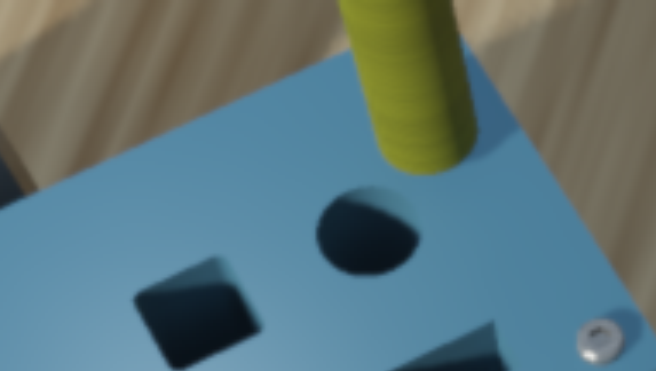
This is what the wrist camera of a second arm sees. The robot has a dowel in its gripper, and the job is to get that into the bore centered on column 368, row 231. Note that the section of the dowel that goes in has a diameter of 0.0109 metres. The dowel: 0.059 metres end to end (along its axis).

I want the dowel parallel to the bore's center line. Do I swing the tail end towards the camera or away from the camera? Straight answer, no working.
Towards
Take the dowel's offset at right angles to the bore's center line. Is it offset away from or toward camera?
Away
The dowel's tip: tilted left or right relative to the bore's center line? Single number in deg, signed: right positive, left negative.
1
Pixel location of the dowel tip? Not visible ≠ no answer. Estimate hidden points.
[429, 141]
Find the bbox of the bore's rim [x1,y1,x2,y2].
[316, 186, 421, 276]
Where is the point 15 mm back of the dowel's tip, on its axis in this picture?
[405, 42]
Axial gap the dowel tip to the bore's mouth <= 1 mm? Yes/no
Yes
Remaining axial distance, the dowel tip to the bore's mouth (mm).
1 mm
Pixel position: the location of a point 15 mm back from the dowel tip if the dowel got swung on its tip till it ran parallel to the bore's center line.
[410, 45]
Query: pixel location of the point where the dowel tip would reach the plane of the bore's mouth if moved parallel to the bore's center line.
[430, 144]
